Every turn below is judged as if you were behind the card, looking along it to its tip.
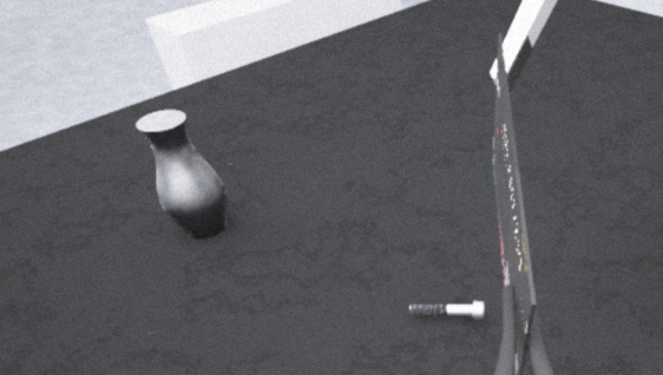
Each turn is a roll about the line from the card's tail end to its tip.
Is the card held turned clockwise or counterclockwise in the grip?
clockwise
